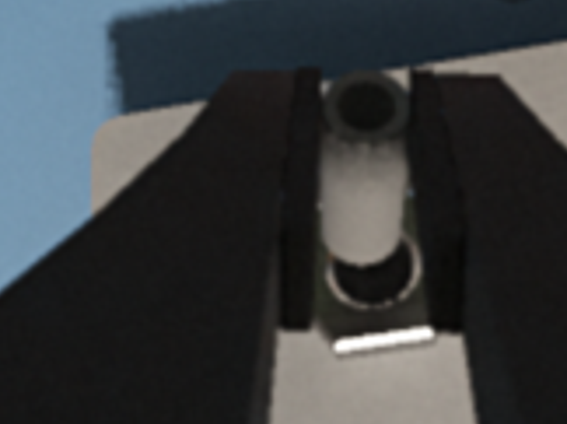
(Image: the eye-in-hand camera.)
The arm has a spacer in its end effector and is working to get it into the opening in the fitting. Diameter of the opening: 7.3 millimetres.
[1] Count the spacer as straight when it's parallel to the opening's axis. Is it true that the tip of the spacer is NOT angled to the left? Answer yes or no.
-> no
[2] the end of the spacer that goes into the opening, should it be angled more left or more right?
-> right
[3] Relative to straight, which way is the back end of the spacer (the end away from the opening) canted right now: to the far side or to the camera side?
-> Camera side
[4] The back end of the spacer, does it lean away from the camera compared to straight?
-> No
